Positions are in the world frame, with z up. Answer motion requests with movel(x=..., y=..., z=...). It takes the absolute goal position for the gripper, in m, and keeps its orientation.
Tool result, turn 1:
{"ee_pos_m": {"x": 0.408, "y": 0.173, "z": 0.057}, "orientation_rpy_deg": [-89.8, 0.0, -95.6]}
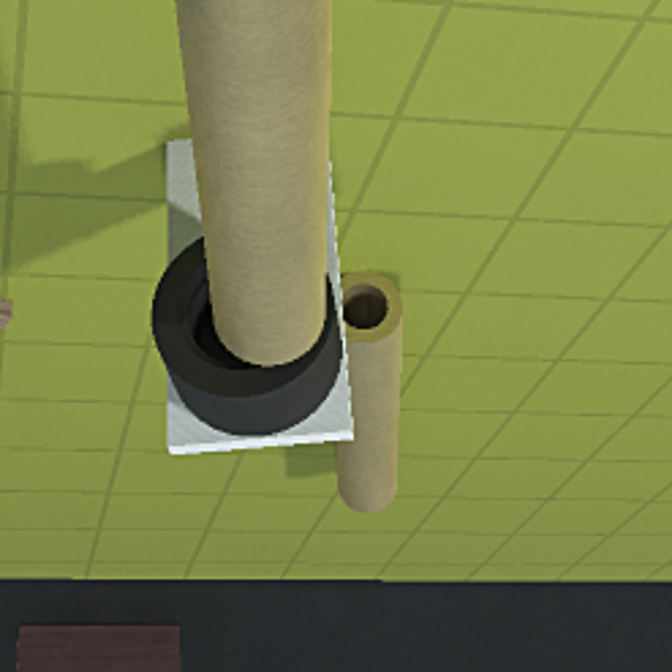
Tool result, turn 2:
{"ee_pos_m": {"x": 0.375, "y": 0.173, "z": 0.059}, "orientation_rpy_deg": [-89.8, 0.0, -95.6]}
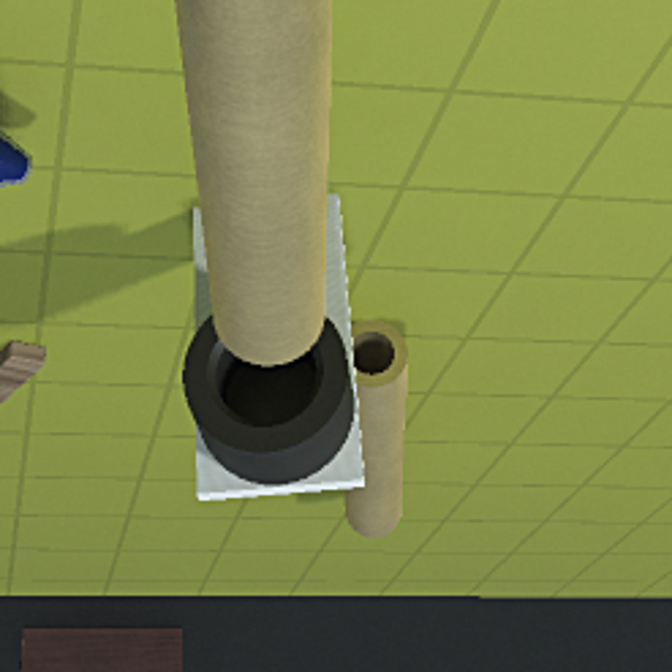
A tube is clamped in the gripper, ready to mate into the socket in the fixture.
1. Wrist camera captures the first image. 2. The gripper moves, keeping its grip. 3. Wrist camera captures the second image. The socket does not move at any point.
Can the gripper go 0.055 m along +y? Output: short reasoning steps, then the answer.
Now at {"x": 0.375, "y": 0.173, "z": 0.059}
Move by {"x": 0.000, "y": 0.055, "z": 0.000}
x: 0.375 + 0.000 = 0.375
y: 0.173 + 0.055 = 0.228
z: 0.059 + 0.000 = 0.059
Final answer: movel(x=0.375, y=0.228, z=0.059)
